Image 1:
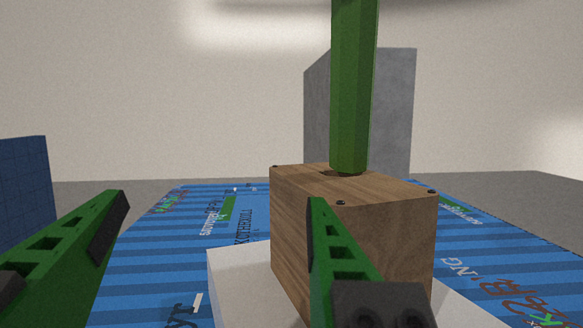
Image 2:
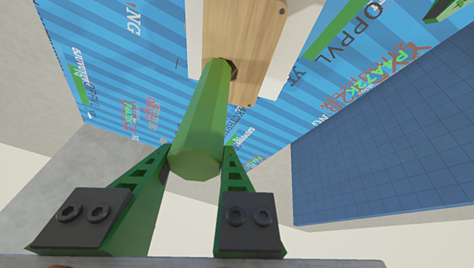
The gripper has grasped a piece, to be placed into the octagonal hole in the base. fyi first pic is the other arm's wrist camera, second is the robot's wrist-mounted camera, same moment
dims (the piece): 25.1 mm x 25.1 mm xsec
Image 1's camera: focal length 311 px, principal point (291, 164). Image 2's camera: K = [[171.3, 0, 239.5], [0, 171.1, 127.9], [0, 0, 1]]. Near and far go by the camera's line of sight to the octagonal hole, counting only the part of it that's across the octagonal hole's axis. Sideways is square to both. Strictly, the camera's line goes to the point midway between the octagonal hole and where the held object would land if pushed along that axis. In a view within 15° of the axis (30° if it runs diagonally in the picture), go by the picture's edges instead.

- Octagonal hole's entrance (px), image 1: (340, 172)
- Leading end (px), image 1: (348, 166)
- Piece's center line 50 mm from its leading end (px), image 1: (351, 93)
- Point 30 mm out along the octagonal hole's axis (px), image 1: (341, 128)
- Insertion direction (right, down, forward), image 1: [0.00, 0.98, 0.17]
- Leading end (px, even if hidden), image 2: (218, 70)
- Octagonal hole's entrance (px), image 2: (224, 71)
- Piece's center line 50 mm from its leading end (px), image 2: (211, 96)
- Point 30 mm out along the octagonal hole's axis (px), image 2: (217, 90)
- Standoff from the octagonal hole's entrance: 4 mm
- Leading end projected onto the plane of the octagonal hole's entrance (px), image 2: (219, 68)
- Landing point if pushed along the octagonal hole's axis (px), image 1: (348, 172)

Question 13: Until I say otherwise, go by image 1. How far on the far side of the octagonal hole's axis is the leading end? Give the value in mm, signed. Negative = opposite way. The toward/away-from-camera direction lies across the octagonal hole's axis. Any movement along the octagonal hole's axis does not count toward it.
1

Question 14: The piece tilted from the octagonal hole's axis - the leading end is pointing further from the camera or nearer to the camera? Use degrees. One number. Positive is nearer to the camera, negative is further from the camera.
-13

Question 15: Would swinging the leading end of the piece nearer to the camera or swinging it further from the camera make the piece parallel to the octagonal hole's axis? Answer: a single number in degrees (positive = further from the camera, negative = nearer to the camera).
-13

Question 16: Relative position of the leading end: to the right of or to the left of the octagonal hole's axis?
Right

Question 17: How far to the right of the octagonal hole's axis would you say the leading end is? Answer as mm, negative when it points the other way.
5

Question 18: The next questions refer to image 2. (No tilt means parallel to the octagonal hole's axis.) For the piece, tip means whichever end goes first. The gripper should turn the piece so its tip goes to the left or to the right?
So the tip goes to the right.
